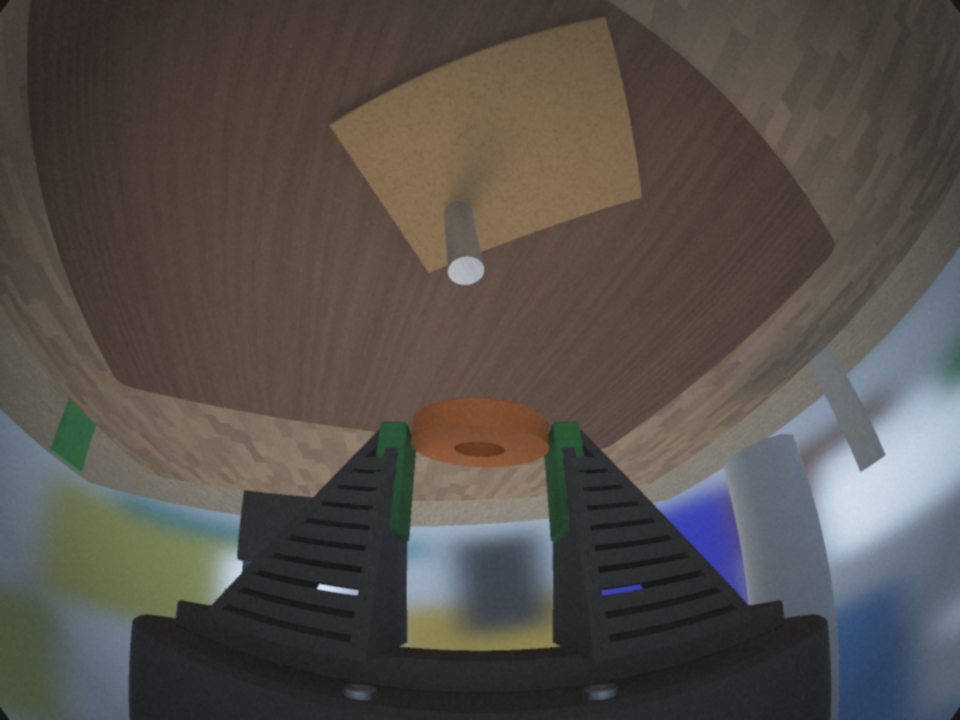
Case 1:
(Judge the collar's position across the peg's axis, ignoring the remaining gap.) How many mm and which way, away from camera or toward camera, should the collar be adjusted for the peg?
5 mm toward the camera.
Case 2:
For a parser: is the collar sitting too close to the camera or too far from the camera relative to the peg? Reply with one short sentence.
It is too far from the camera.
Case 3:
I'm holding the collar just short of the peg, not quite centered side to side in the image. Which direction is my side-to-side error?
Leftward.
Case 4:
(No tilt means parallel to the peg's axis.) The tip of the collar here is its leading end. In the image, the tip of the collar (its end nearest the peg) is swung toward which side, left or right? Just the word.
right
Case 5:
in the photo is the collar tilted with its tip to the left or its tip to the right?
right
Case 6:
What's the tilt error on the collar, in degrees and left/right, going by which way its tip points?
9.4° right
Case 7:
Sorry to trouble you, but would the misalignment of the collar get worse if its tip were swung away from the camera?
No
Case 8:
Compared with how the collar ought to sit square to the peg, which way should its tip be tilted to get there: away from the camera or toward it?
Away from the camera
